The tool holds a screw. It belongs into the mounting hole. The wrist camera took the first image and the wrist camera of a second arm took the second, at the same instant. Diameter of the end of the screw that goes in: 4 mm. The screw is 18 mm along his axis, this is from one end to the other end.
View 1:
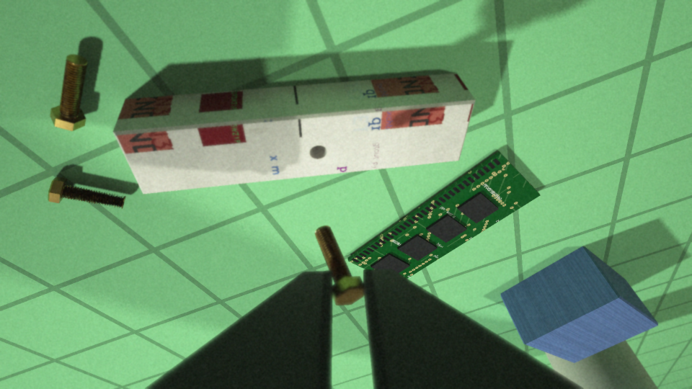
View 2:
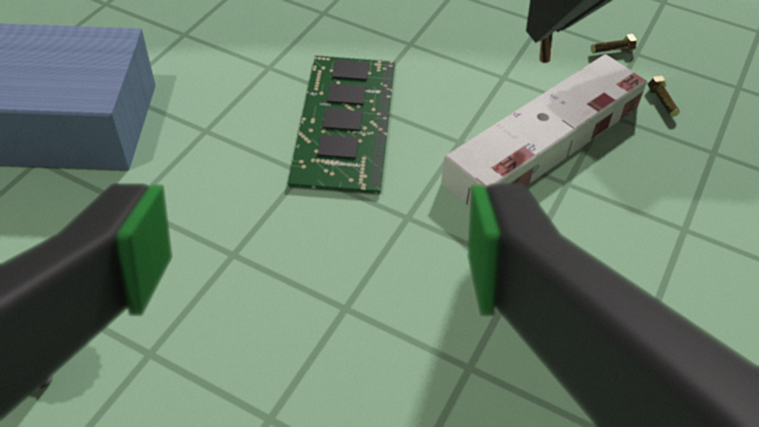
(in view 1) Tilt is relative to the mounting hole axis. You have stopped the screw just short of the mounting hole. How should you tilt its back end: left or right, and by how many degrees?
Left, 11°

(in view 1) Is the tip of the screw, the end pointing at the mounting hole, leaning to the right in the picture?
No

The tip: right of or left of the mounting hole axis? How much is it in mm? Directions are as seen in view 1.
left, 2 mm

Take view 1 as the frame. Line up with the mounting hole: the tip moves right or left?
right

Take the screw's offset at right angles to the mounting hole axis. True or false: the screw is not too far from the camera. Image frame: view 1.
False

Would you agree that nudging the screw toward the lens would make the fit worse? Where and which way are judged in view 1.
No
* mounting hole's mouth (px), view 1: (318, 152)
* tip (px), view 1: (322, 230)
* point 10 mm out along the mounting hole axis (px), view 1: (323, 179)
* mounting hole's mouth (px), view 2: (542, 117)
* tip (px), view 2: (545, 59)
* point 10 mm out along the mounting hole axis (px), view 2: (548, 95)
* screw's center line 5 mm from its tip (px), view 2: (545, 48)
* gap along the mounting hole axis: 21 mm
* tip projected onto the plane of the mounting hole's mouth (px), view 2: (534, 106)
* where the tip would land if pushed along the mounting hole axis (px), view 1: (312, 169)

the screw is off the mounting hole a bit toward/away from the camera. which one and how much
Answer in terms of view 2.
away, 5 mm

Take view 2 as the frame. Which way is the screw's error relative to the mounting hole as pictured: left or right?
Left
